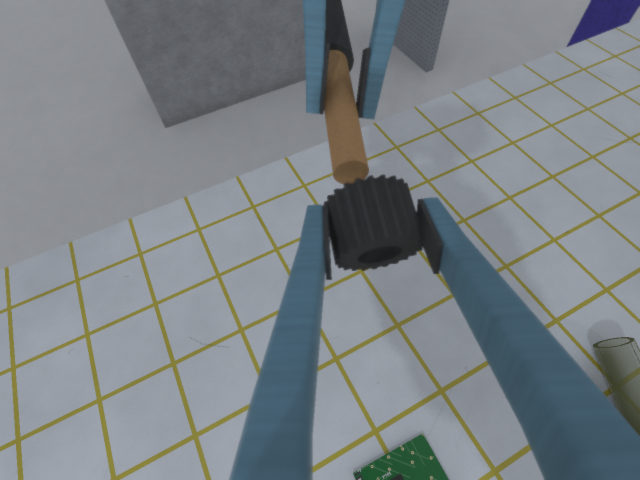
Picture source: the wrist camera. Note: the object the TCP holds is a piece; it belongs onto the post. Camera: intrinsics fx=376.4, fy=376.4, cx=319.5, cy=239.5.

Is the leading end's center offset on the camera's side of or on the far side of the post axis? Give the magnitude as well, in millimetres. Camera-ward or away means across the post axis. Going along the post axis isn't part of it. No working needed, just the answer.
1 mm to the camera's side

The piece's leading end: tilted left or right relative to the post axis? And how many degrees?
3.4° left

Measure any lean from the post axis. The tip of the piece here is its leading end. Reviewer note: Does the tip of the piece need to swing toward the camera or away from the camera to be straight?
The tip needs to swing 8.7° away from the camera.

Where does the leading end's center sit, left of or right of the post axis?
right

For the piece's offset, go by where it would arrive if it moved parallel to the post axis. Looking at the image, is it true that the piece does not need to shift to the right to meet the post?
Yes

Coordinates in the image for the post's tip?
(351, 173)

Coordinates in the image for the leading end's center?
(365, 198)

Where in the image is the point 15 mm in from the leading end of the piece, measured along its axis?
(375, 239)

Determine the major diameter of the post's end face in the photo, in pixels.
36

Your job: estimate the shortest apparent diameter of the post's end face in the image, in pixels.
23

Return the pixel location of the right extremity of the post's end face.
(368, 169)

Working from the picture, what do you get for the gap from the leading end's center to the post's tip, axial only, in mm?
13

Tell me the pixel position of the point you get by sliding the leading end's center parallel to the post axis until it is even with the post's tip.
(360, 169)
